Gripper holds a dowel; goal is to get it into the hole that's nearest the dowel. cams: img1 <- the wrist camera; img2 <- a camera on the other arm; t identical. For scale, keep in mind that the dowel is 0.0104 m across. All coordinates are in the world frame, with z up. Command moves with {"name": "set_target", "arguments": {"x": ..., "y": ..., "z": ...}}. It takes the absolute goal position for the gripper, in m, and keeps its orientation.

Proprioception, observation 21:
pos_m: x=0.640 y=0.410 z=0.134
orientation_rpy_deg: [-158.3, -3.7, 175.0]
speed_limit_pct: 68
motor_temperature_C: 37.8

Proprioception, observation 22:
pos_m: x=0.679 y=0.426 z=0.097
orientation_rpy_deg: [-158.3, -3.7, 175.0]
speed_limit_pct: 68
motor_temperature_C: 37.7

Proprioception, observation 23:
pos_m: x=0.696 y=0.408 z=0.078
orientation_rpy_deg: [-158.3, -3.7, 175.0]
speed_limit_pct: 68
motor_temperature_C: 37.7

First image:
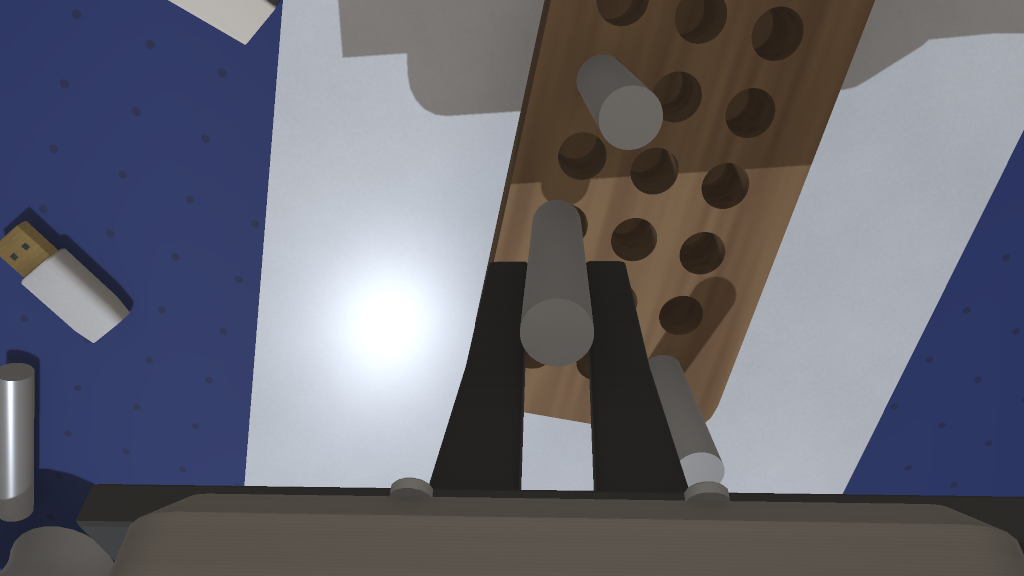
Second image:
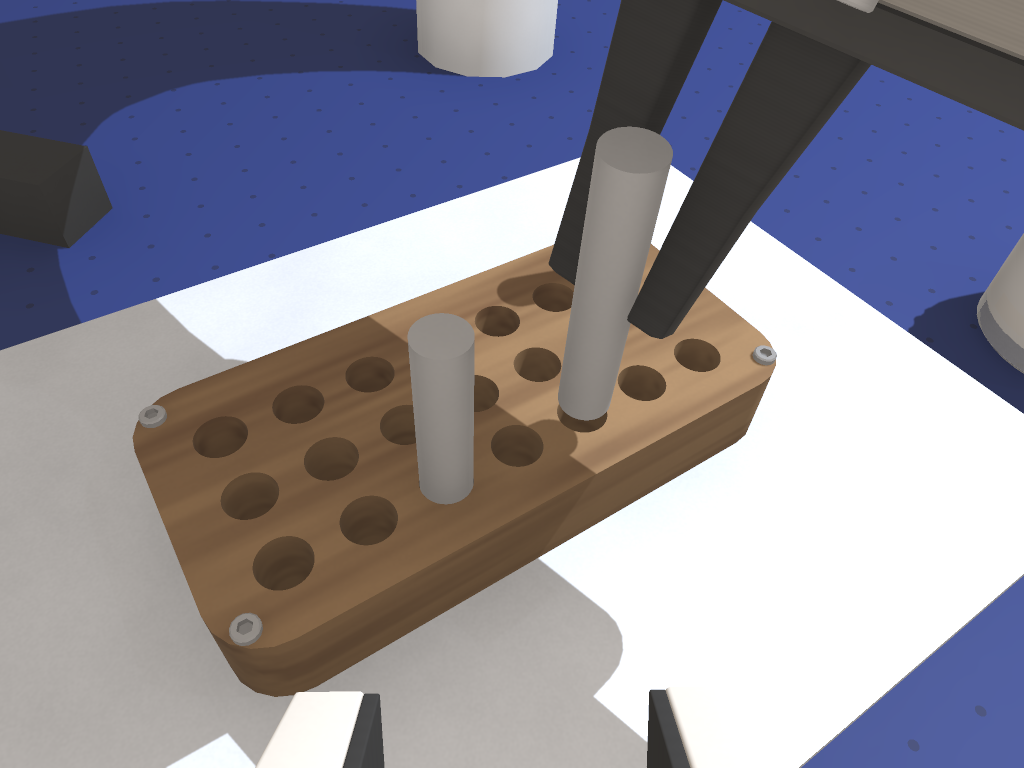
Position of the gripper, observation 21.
x=0.640 y=0.410 z=0.134

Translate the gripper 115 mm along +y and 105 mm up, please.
{"name": "set_target", "arguments": {"x": 0.696, "y": 0.523, "z": 0.183}}
